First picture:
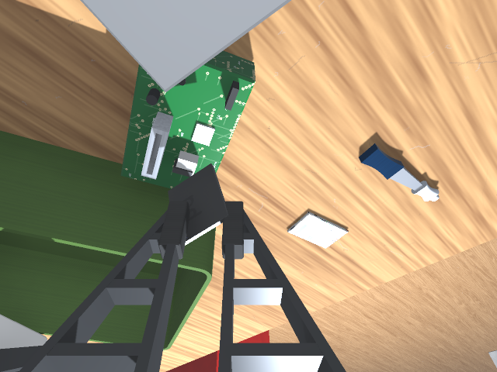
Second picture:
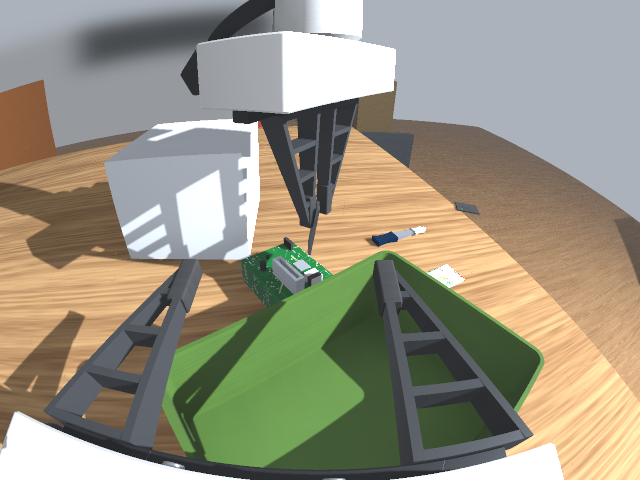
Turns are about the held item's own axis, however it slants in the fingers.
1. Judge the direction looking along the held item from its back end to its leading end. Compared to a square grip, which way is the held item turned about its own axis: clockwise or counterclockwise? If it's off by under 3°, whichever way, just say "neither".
counterclockwise
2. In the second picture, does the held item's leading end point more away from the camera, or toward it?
away
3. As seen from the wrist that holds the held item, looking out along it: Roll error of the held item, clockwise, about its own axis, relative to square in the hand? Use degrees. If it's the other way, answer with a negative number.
-30
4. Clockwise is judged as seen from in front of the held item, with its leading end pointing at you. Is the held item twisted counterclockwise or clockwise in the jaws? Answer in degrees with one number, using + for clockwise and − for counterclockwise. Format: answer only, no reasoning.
30
